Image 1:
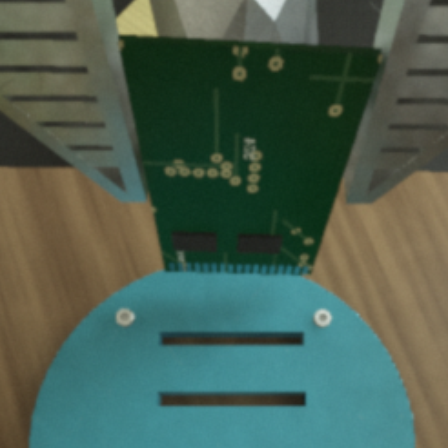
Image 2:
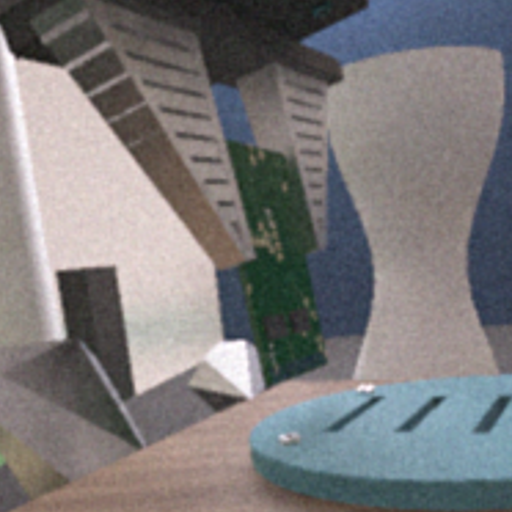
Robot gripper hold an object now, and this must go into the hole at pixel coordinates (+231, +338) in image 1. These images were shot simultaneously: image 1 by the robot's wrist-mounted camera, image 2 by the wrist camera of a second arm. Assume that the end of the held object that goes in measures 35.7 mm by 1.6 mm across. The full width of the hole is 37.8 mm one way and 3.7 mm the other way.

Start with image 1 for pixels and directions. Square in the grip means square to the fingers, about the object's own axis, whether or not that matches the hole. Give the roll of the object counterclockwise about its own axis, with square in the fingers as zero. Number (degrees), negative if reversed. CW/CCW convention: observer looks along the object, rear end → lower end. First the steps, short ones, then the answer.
Across its lower end, its midline runs from [165, 269] to [310, 273]
Square in the fingers, that would run from [165, 268] to [310, 273]
So it's rolled about 0°
=> 0

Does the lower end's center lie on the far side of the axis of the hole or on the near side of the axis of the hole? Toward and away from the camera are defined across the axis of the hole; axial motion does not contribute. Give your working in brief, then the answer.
Image 1: lower end at [238, 271], hole at [231, 338]
Image 2: lower end at [299, 375], hole at [356, 412]
Let g be the gap along the axis, d the offset away from image 1's camera, and s the offset to the right in image 1
s ≈ 1.7 mm
In image 1 it looks 16.4 mm out along the axis: 0.29 g + 0.96 d - 0.02 s = 16.4
In image 2 it looks 10.0 mm out along the axis: 0.98 g + 0.07 d + 0.2 s = 10.0
Solving: g = 8.8 mm, d = 14.5 mm
=> far side

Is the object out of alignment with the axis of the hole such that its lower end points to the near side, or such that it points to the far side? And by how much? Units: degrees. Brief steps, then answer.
If it were straight, the object would be seen about 25° from end-on
It's seen about 34° from end-on
Its rear end leans 34 - 25 = 9° to the far side, so its lower end points to the near side
=> 9° to the near side
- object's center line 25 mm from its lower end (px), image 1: [242, 197]
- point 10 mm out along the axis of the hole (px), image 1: [231, 326]
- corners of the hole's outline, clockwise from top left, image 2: [320, 432], [372, 396], [386, 396], [336, 432]
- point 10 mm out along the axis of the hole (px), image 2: [353, 370]
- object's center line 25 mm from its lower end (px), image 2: [276, 271]
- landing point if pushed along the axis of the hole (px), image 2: [302, 411]
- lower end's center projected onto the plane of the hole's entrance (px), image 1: [238, 286]

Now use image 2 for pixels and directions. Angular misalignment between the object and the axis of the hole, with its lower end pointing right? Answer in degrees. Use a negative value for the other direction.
7
